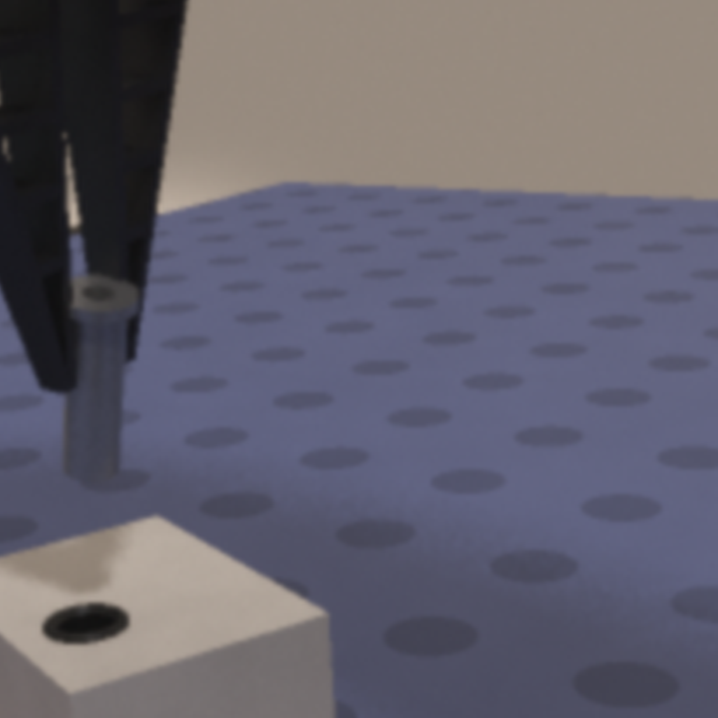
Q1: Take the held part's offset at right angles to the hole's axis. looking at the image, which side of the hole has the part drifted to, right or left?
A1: right

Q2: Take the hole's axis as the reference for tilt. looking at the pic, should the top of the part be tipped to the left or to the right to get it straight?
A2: left

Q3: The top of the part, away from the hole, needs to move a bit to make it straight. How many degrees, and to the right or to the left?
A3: 7° to the left

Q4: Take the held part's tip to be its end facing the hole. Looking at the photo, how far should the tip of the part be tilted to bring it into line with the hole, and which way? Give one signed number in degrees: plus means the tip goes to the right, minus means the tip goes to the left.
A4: 7°

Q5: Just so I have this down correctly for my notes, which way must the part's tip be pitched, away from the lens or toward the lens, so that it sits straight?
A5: Toward

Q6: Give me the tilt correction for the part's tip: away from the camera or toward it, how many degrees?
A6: Toward the camera, 15°

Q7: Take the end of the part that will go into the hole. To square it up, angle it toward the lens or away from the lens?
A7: Toward the lens
